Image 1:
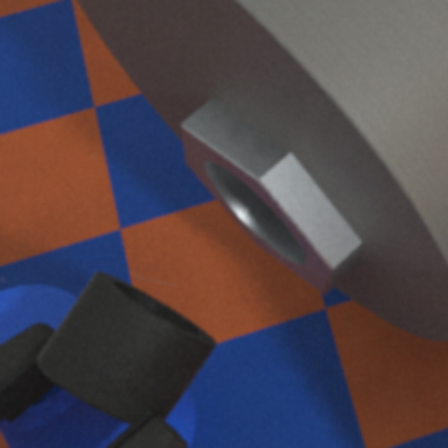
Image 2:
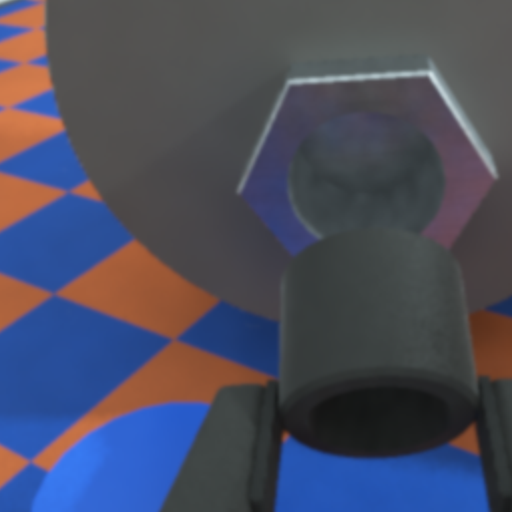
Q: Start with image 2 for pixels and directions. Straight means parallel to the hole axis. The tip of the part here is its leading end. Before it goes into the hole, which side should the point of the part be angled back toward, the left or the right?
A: It should be angled back toward the right.
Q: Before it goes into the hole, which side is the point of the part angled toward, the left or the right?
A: It's angled toward the left.
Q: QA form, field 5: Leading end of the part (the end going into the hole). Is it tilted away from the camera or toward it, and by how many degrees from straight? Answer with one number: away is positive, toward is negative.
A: -19°
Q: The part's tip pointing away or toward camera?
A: toward
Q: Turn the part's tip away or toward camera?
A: away
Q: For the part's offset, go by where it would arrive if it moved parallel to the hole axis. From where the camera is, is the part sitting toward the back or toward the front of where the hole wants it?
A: back
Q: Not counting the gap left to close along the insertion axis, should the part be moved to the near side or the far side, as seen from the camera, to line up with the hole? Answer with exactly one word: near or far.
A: near
